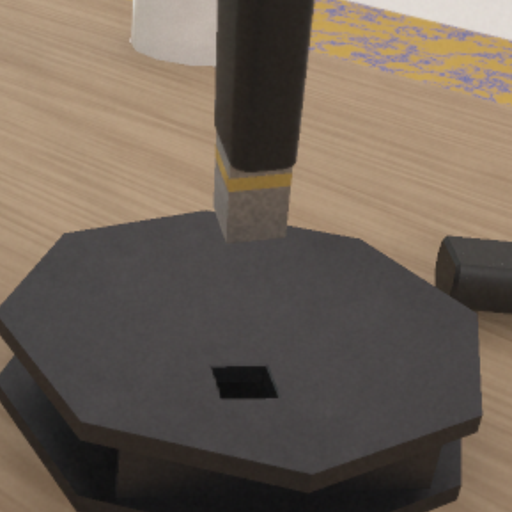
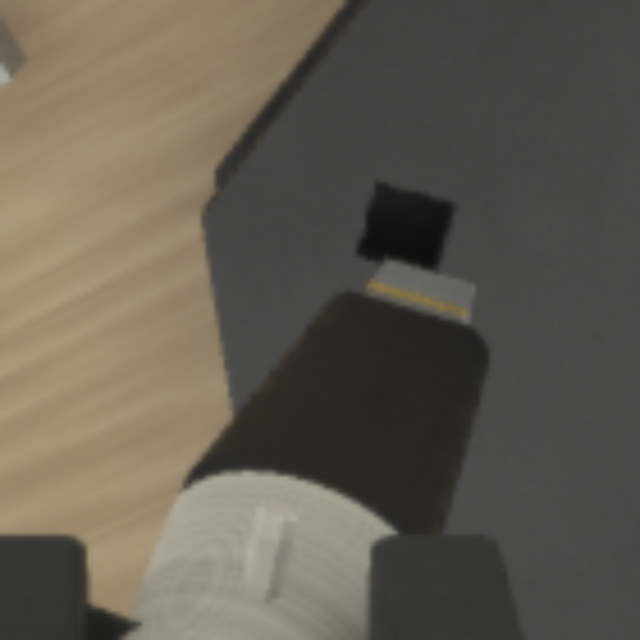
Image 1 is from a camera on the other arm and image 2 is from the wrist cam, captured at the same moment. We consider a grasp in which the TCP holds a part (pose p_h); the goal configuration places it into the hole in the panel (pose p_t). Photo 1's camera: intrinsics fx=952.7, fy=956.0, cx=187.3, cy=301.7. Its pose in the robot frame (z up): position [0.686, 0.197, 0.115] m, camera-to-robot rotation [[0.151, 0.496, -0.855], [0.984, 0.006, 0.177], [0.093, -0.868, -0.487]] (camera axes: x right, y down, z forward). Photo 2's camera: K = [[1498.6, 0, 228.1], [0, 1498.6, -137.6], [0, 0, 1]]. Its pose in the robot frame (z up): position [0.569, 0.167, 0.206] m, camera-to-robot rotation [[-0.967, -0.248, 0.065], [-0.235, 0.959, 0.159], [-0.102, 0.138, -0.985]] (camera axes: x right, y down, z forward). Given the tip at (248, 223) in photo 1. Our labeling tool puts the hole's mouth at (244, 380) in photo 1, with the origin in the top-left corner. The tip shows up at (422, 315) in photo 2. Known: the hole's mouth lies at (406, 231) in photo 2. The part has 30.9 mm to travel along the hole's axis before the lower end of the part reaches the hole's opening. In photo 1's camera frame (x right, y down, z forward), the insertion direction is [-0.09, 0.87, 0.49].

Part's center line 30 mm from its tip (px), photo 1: (260, 55)
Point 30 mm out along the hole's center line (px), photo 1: (266, 230)
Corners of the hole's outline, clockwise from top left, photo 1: (211, 365), (266, 364), (279, 397), (221, 397)
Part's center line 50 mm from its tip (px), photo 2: (330, 492)
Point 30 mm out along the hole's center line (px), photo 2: (410, 336)
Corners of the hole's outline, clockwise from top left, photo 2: (377, 183), (455, 205), (435, 279), (356, 257)
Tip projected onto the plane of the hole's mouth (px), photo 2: (416, 210)
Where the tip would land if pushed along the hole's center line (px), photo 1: (227, 379)
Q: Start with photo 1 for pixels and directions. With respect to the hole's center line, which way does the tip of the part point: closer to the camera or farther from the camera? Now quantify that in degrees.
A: Farther, 13 degrees
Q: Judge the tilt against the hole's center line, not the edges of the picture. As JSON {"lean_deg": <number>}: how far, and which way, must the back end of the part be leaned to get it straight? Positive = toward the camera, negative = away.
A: {"lean_deg": -13}
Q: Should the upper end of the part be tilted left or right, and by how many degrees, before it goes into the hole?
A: Right, 3 degrees
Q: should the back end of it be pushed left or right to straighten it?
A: right
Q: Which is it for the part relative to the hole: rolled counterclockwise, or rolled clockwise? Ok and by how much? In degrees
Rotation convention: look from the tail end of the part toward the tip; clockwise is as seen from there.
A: Counterclockwise, 3 degrees
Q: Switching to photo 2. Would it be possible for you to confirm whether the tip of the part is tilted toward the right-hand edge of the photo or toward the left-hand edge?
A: It is tilted toward the right-hand edge.
